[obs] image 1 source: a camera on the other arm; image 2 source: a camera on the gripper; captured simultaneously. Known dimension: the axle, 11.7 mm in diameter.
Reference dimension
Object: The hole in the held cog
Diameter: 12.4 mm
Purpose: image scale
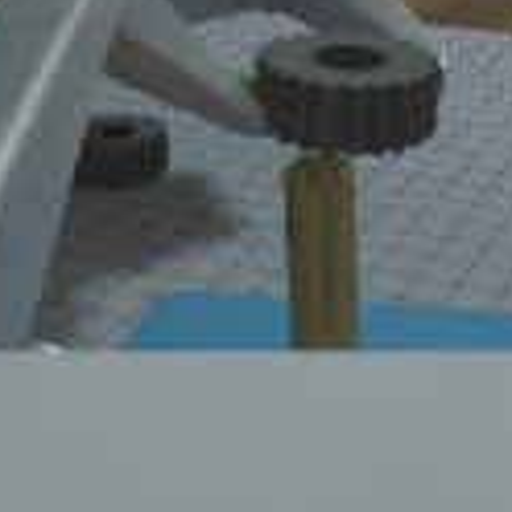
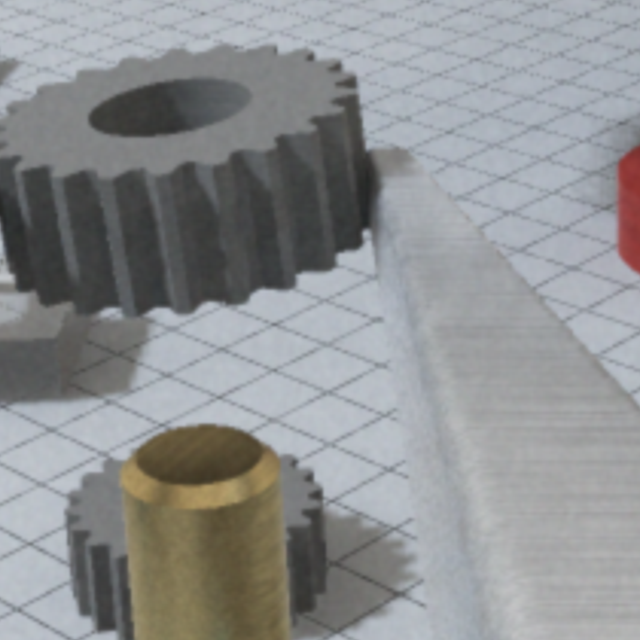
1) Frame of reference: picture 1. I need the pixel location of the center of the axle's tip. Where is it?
[318, 162]

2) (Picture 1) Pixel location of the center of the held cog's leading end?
[345, 123]

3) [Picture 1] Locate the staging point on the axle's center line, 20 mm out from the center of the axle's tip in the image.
[315, 48]

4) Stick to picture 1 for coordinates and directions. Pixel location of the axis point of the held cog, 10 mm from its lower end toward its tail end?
[348, 62]

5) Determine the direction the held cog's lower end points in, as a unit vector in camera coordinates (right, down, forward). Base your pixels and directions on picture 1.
[-0.05, 0.98, 0.21]

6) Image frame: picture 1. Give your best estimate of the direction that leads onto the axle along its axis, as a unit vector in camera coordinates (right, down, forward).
[0.03, 0.97, 0.23]

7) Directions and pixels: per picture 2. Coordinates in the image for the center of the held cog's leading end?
[191, 238]

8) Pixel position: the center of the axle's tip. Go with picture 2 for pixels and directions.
[199, 454]

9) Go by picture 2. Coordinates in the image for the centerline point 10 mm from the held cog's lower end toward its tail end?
[171, 115]

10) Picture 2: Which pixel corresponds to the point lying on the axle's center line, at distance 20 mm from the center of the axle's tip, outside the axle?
[179, 200]

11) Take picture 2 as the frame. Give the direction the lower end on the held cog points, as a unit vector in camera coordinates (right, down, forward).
[0.15, 0.92, 0.35]

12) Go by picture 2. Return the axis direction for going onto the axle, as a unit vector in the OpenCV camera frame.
[0.07, 0.93, 0.37]

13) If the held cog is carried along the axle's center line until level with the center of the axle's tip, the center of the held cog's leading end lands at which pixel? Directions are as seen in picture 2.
[201, 376]

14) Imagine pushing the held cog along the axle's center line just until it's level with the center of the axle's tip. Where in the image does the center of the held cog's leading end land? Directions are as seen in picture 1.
[347, 192]

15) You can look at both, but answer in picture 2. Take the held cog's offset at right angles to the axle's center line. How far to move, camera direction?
12.6 mm toward the camera.

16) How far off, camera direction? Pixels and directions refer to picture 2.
12.6 mm too far from the camera.

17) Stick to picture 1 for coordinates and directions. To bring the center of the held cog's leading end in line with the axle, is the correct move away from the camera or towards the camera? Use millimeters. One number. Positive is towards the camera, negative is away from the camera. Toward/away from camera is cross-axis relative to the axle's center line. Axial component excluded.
-11.8

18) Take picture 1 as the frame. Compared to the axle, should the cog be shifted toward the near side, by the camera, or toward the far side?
Toward the far side, 11.8 mm.
